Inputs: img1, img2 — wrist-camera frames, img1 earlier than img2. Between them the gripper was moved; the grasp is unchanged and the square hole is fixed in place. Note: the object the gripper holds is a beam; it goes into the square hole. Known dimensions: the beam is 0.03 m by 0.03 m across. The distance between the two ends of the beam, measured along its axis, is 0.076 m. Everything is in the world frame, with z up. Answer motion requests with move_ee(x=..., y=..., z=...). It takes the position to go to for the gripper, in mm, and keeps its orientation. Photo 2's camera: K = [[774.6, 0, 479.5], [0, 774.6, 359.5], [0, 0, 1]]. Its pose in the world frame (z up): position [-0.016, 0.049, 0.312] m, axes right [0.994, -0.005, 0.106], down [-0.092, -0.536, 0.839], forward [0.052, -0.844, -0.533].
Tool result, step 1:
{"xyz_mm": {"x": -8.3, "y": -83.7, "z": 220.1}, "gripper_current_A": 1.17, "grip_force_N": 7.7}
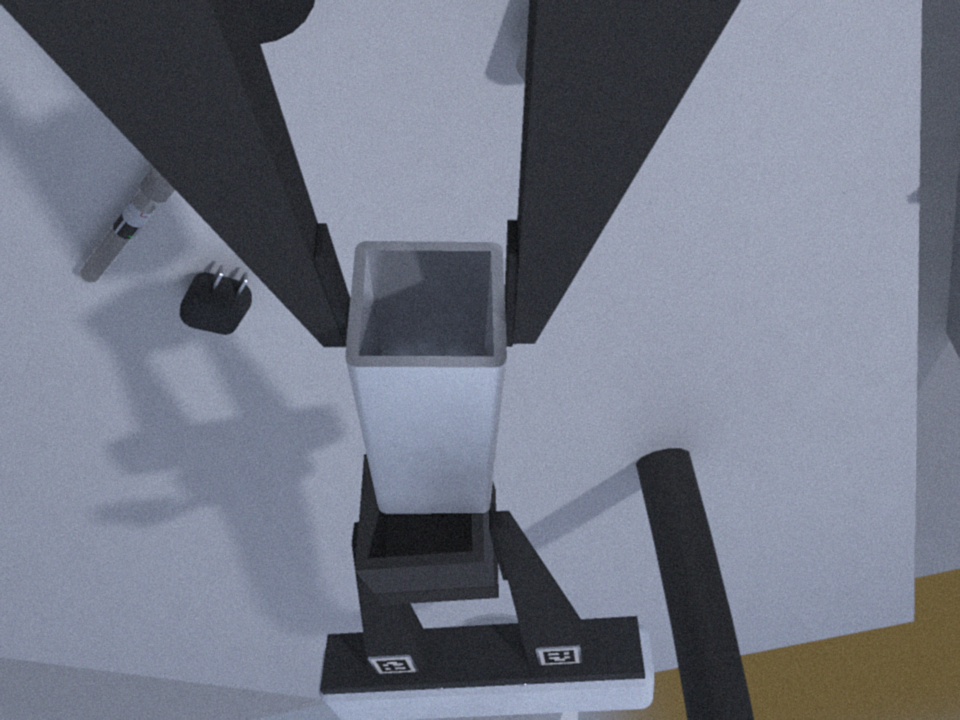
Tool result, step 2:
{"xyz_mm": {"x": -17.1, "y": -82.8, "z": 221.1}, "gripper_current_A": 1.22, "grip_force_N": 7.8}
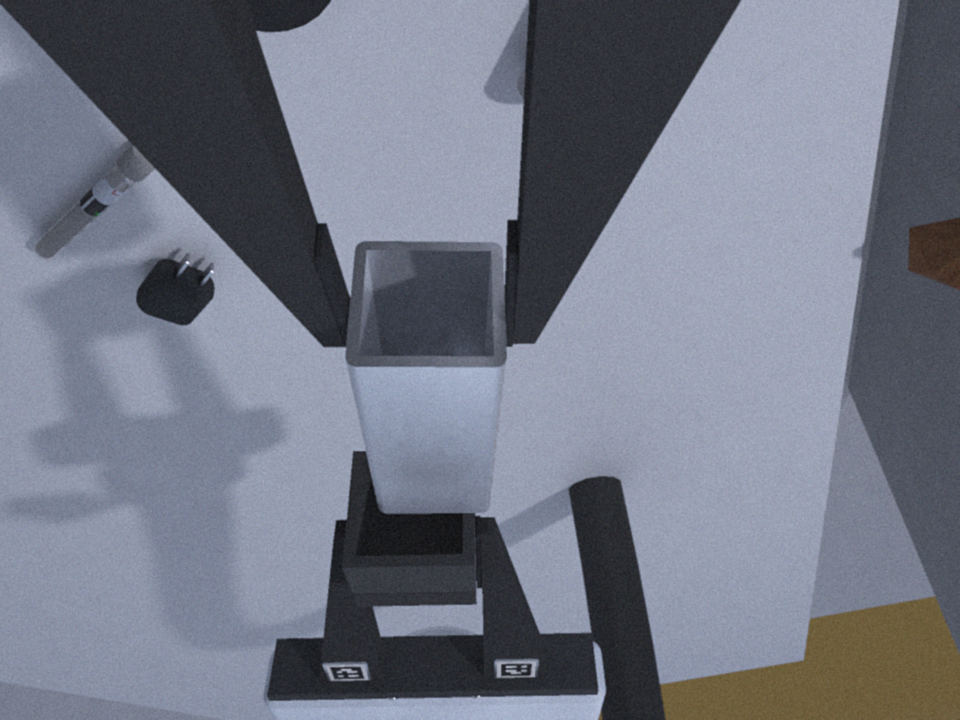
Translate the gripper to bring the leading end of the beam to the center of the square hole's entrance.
move_ee(x=-25.6, y=-102.9, z=225.1)
